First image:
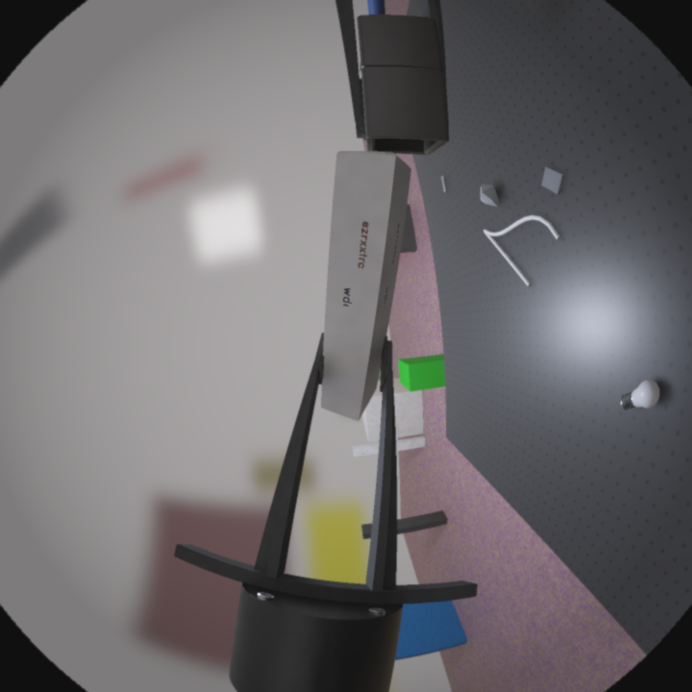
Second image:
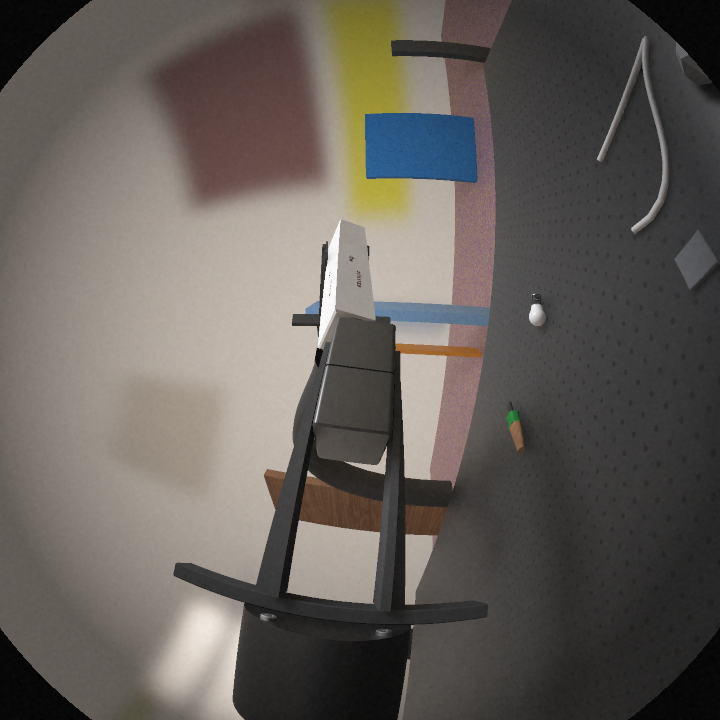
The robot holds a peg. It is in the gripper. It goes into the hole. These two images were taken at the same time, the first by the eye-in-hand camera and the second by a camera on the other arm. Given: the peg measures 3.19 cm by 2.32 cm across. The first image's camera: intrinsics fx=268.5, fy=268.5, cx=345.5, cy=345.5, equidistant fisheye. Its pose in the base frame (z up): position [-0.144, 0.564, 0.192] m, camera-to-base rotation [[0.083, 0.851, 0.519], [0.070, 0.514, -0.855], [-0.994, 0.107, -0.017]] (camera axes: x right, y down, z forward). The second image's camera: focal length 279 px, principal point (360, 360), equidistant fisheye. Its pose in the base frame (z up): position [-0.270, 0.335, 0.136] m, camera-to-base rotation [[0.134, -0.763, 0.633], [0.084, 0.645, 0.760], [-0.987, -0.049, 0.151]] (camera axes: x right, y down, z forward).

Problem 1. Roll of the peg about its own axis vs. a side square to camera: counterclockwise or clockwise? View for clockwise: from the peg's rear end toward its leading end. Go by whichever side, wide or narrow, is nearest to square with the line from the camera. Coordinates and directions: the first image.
Counterclockwise
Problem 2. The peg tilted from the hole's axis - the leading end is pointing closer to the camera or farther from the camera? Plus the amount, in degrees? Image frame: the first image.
Farther, 1°
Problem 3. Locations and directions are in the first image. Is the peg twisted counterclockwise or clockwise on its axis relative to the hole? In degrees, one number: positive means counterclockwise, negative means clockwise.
18
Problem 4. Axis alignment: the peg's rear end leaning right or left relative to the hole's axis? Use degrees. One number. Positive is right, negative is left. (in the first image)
-8
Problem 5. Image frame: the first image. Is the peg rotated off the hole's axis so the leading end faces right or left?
Right
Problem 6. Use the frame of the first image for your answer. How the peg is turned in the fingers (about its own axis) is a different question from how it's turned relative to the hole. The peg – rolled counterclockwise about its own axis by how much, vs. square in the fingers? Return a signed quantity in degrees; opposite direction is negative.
18
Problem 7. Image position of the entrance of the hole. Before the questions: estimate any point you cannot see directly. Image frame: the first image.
(403, 147)
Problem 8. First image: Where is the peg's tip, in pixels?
(378, 158)
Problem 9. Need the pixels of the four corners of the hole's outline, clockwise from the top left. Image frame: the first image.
(375, 139), (439, 141), (424, 154), (374, 152)
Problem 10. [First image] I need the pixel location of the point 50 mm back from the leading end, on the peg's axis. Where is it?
(366, 266)
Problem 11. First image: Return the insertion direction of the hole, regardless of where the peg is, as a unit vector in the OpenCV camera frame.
[-0.05, -0.85, -0.52]
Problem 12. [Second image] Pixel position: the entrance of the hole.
(363, 346)
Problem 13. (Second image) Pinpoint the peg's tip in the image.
(345, 336)
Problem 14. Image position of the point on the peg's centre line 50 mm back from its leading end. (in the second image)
(345, 285)
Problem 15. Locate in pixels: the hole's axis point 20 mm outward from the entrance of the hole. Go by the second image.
(366, 321)
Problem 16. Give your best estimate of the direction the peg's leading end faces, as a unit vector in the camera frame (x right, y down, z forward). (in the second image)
[0.03, 0.76, -0.64]
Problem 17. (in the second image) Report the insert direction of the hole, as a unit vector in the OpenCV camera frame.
[-0.10, 0.76, -0.64]
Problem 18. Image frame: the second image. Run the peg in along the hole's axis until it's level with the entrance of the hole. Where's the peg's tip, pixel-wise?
(343, 342)
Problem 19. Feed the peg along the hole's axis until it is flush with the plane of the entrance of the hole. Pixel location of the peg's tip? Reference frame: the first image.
(377, 147)
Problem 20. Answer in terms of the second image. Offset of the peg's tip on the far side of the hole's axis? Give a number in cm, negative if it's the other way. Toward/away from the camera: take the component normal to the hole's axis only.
-0.03
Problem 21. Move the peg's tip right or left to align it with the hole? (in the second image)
Right
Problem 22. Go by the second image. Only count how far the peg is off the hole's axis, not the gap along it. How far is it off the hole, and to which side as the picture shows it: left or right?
10.7 mm to the left
